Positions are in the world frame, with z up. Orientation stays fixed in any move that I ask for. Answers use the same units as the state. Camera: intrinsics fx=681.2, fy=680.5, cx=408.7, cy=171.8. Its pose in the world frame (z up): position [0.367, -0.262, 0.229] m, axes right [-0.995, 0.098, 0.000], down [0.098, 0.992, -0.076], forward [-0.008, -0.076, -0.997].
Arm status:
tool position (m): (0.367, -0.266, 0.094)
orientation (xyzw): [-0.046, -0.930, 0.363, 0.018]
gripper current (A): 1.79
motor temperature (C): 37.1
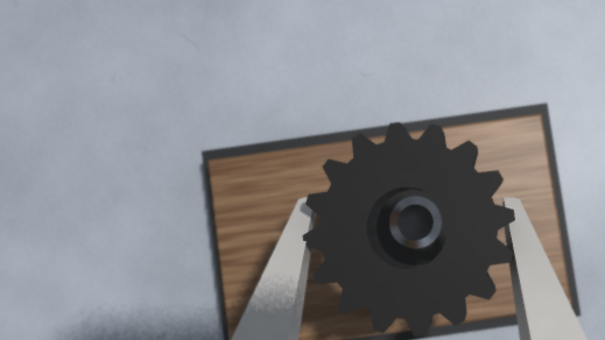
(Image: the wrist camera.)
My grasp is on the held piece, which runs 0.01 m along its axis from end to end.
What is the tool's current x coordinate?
0.367 m
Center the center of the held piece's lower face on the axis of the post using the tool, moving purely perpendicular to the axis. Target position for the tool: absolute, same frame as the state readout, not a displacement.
(0.366, -0.267, 0.094)
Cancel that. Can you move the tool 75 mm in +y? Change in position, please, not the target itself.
(0.000, 0.075, 0.000)
